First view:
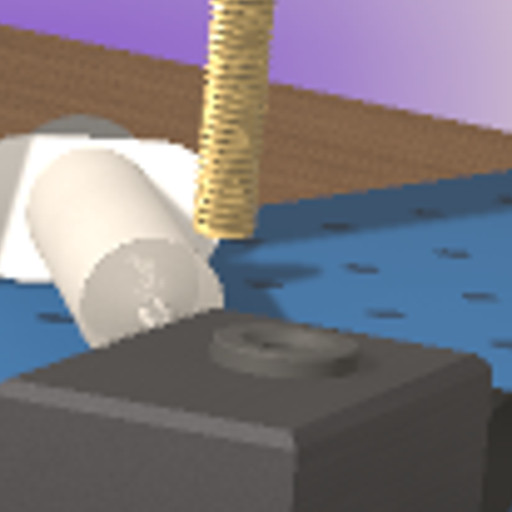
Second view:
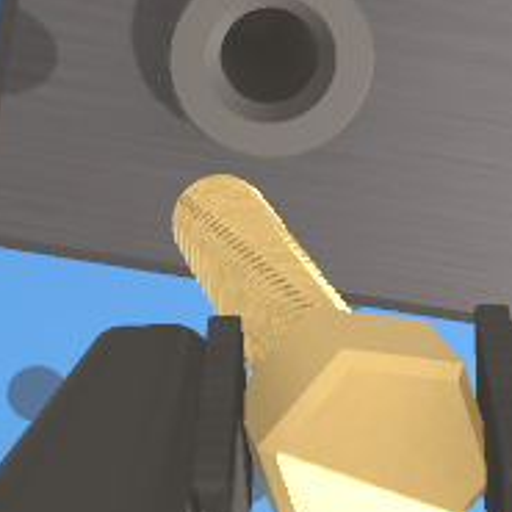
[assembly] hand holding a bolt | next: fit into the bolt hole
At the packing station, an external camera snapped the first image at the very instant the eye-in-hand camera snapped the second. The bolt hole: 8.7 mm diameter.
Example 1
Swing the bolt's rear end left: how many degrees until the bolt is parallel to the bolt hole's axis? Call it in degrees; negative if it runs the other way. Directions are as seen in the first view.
+1

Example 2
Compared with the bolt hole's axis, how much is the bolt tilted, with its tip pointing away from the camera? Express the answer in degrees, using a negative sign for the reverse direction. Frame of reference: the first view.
+8

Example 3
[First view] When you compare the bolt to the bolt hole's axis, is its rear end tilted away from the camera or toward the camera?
toward

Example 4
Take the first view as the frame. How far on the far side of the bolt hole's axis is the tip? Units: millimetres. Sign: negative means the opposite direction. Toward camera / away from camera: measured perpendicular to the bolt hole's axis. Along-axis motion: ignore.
+7.6

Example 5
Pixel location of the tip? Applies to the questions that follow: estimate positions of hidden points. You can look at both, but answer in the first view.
[223, 229]

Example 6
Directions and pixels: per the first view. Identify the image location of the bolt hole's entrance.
[287, 339]

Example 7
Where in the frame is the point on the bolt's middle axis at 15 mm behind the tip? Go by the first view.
[233, 113]

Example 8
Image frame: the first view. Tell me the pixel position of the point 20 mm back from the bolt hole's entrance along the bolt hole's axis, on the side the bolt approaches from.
[300, 179]

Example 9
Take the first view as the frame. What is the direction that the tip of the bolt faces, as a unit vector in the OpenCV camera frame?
[-0.10, 0.92, 0.39]

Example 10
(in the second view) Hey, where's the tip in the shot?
[218, 219]

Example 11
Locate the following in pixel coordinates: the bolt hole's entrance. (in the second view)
[270, 59]

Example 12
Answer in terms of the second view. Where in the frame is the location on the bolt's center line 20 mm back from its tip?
[272, 300]

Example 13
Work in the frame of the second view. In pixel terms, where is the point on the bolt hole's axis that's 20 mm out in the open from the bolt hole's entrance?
[295, 124]

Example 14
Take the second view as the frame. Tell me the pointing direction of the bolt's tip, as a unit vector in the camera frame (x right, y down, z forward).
[-0.21, -0.18, 0.96]

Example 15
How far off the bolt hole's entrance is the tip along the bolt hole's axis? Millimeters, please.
11.5 mm

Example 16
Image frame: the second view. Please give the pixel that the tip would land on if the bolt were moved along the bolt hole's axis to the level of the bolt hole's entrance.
[209, 175]

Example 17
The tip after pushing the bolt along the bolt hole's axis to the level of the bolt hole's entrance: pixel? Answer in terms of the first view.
[216, 321]
